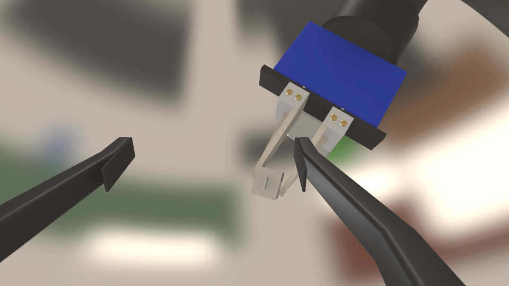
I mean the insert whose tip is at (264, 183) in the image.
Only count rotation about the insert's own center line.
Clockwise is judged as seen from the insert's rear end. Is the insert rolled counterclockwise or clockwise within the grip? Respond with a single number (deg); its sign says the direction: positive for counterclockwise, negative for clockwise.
-16.8
